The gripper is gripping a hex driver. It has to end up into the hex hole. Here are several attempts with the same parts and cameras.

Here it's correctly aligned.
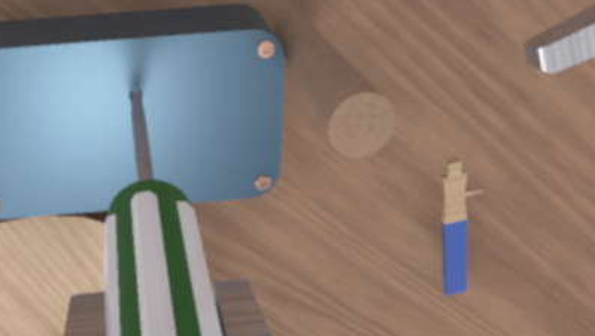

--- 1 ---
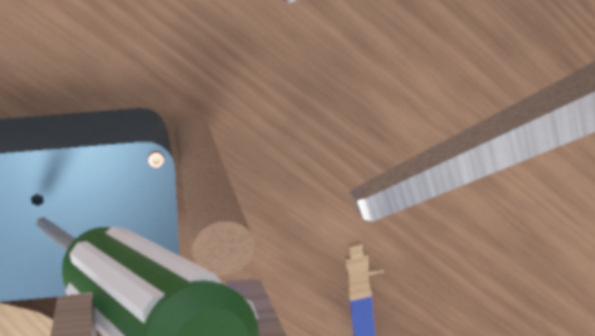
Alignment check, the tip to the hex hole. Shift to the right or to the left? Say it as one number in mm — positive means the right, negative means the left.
-2

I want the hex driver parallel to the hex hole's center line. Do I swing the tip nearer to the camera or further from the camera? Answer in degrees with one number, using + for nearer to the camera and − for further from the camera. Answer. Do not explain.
22.7

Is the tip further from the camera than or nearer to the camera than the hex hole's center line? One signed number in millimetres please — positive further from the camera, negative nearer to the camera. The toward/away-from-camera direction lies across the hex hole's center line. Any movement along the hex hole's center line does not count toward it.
1
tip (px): [42, 222]
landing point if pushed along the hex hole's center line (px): [44, 203]
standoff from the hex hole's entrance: 12 mm

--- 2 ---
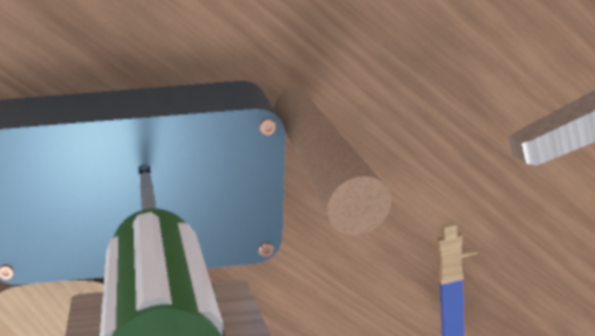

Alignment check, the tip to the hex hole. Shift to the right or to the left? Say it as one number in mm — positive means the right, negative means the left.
0

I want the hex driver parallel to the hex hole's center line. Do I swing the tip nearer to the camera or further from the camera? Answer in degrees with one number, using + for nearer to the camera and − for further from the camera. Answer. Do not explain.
11.2

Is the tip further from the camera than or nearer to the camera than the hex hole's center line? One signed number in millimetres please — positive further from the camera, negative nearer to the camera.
1
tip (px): [145, 178]
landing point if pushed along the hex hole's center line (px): [144, 173]
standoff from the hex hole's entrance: 4 mm

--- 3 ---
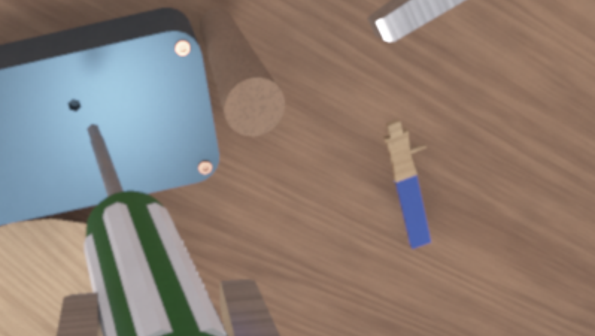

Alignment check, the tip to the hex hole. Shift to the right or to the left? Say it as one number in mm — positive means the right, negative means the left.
-6

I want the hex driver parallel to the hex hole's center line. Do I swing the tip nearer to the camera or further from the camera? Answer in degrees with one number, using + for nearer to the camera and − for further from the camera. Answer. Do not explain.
5.5

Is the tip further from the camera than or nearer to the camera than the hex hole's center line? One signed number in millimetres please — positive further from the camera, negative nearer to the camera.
-4
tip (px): [93, 129]
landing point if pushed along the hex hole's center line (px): [93, 94]
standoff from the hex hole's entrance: 28 mm

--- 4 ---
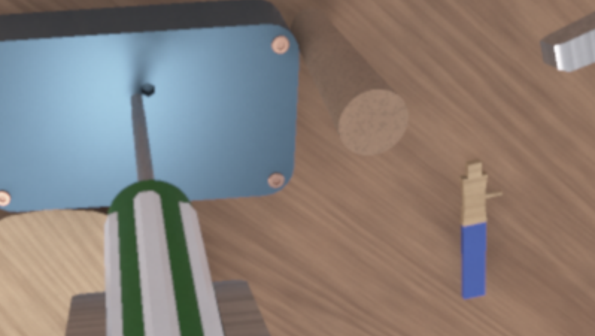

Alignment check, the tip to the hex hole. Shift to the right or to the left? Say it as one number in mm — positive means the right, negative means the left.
3

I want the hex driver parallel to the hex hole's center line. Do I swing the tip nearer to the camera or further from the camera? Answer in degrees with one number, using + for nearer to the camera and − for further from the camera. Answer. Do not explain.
0.2

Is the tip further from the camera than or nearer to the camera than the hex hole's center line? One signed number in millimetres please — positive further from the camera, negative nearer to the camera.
2
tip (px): [136, 99]
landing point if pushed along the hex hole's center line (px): [136, 96]
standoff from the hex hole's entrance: 2 mm

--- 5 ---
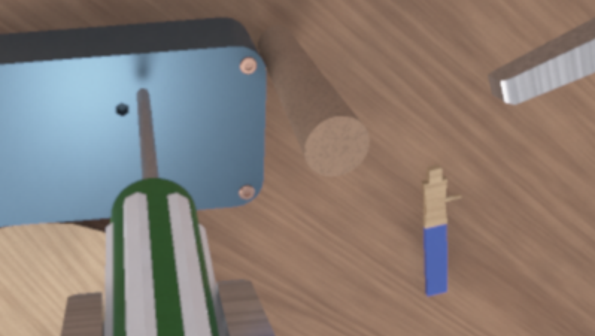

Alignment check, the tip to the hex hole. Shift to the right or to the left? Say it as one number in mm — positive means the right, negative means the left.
-6

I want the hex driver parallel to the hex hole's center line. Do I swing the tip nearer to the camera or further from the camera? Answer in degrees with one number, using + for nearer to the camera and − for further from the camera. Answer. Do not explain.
0.7

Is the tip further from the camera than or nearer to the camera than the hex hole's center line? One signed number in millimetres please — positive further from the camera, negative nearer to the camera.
-7
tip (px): [142, 93]
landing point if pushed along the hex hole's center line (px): [141, 84]
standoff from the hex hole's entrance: 7 mm

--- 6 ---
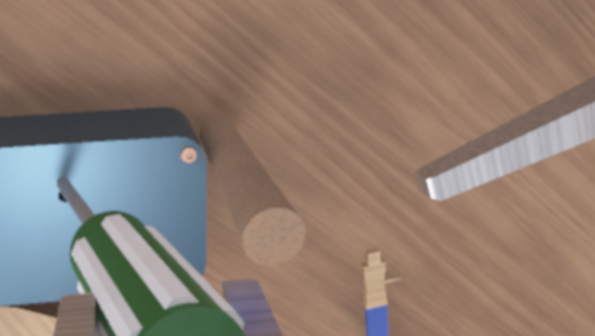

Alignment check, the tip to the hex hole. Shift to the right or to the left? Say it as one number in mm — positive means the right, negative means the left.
1

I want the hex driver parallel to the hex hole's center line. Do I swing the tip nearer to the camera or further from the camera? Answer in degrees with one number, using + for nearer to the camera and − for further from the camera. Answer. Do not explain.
10.5

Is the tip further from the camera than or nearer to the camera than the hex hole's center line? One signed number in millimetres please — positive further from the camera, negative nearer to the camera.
-5
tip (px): [62, 182]
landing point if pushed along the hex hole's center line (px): [62, 181]
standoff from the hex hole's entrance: 1 mm

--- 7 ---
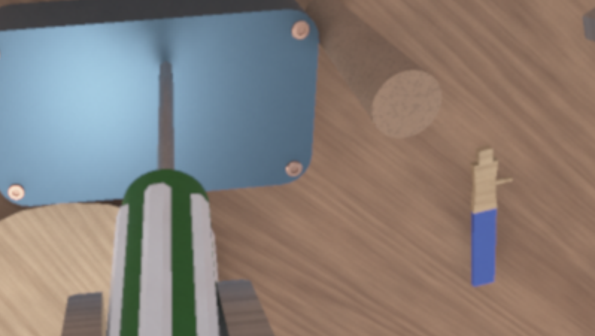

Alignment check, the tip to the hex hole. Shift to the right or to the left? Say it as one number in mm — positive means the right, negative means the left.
-1

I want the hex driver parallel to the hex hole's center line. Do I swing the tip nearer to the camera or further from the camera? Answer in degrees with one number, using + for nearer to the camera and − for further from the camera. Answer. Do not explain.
-4.2

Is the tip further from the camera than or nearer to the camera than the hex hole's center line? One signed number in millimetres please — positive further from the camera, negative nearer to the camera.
-3
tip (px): [166, 67]
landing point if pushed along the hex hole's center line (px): [166, 66]
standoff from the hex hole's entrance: 0 mm
